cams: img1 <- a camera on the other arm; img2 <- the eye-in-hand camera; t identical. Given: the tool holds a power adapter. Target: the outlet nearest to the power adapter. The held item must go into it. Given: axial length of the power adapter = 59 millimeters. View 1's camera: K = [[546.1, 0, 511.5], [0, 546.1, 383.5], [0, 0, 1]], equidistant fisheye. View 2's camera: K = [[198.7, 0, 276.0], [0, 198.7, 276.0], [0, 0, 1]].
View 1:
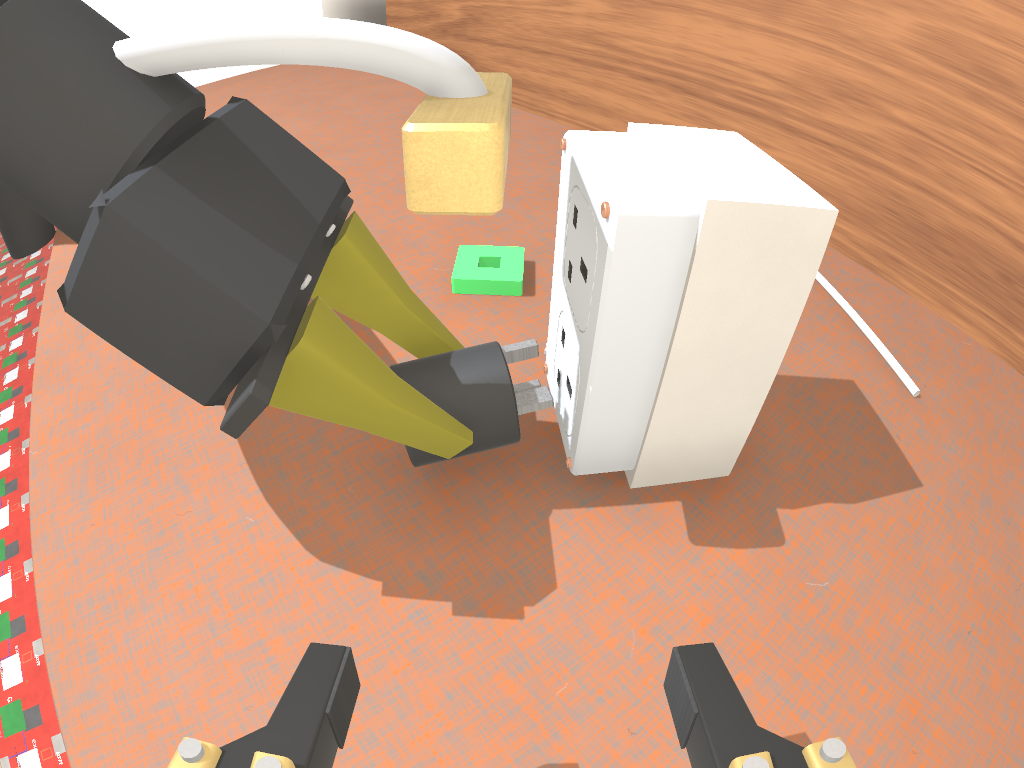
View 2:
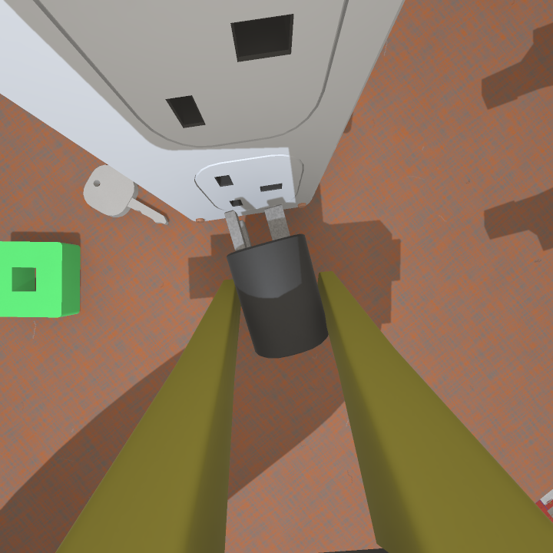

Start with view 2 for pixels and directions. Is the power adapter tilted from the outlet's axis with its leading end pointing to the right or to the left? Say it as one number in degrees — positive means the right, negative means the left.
-7
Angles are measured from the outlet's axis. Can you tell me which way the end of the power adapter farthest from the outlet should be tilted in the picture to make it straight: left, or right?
Left
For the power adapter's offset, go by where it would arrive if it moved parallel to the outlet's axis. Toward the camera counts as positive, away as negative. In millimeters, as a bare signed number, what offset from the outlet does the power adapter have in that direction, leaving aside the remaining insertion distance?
-4.6
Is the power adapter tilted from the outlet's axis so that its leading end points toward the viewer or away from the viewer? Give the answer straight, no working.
Toward
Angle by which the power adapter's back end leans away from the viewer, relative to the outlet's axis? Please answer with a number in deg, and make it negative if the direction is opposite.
6
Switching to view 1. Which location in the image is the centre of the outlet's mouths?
[565, 374]
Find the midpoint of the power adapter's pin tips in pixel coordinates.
[545, 383]
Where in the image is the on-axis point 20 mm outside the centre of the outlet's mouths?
[515, 377]
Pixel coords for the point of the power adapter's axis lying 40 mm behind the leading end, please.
[447, 406]
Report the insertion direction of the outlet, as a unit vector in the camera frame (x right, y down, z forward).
[0.99, -0.07, 0.10]
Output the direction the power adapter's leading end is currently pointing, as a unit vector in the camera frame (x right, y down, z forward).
[0.97, -0.23, 0.12]
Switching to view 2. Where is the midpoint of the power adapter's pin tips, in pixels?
[256, 211]
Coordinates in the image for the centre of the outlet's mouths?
[253, 190]
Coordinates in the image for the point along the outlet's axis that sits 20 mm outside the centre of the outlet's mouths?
[260, 237]
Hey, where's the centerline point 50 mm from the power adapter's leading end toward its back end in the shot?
[285, 317]
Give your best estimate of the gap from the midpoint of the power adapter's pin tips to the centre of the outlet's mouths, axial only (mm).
7.6 mm
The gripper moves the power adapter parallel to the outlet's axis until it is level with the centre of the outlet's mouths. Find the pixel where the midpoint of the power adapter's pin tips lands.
[253, 194]
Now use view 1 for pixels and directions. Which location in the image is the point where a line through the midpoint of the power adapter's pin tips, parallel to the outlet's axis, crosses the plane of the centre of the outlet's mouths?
[564, 382]
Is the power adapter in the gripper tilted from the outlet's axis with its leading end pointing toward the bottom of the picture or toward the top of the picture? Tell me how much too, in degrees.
Up, 9°
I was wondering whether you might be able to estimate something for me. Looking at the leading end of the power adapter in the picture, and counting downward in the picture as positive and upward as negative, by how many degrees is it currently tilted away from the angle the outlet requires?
-9°
